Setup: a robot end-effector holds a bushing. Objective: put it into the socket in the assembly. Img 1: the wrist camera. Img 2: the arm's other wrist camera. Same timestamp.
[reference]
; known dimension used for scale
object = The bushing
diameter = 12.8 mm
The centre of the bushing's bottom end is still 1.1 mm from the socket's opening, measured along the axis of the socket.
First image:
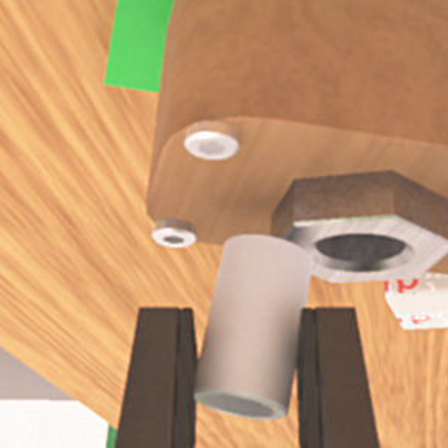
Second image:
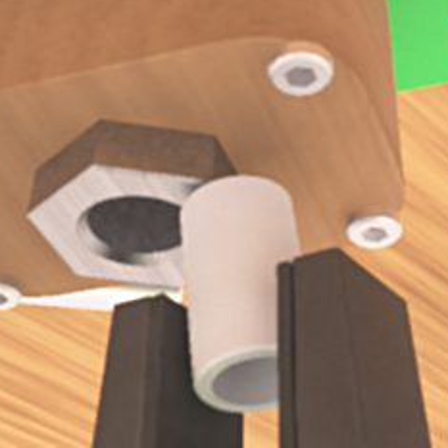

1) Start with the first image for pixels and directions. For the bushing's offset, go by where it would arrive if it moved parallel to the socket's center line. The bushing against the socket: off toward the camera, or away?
toward the camera
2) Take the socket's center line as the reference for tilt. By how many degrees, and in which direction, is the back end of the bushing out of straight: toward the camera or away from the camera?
2°, toward the camera
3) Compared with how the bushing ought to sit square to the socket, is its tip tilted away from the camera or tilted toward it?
Away from the camera
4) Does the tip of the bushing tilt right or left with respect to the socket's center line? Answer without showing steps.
Right
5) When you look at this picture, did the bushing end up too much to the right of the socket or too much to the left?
left
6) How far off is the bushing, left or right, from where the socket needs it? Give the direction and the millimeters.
13.1 mm left
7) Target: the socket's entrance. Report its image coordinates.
(360,253)
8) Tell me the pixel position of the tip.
(268,254)
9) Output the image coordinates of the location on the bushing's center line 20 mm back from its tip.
(240,397)
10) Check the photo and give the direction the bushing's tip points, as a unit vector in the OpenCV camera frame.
[0.19, -0.82, 0.54]
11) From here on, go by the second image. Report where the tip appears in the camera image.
(236,211)
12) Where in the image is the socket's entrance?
(139,232)
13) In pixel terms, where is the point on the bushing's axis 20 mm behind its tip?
(256,371)
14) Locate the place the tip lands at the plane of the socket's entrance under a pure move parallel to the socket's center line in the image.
(236,204)
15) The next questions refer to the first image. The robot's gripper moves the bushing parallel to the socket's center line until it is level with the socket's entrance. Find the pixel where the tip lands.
(268,247)
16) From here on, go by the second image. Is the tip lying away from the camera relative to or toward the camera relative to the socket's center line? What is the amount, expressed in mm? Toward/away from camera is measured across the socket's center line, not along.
Toward, 7.2 mm
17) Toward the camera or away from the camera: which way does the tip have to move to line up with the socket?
Away
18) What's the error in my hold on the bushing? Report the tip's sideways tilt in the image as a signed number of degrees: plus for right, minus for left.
-7°
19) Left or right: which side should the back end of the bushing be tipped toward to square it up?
Left
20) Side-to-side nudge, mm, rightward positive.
-11.1 mm
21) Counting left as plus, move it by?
11.1 mm
